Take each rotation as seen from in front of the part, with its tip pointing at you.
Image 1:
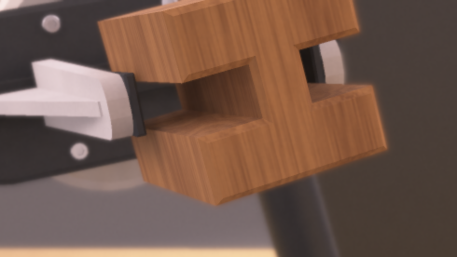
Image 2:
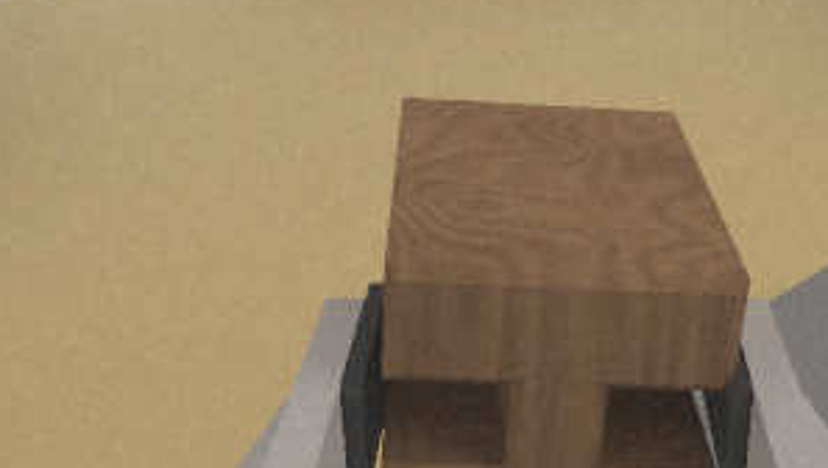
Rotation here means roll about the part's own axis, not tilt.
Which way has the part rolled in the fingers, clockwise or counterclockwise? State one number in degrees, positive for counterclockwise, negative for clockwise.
4.4
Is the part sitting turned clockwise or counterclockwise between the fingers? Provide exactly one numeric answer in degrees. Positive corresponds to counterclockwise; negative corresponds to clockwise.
4.4
